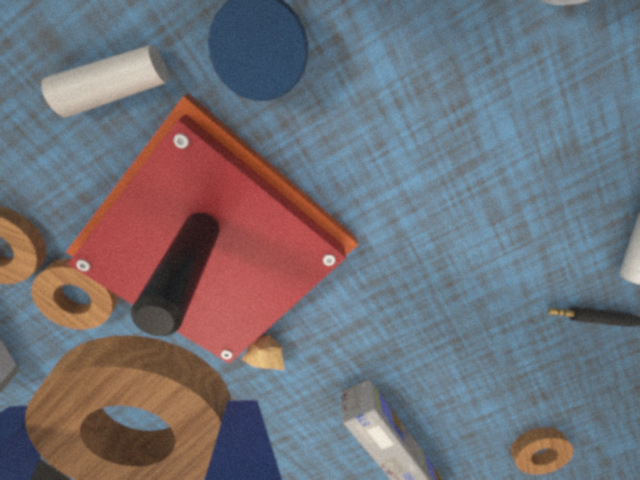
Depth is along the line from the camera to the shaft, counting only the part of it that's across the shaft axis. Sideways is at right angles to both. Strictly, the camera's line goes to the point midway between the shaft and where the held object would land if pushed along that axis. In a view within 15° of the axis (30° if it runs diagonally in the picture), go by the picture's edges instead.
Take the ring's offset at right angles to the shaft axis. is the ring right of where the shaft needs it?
yes
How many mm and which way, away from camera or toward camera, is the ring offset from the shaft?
8.5 mm toward the camera.
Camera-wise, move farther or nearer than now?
Farther
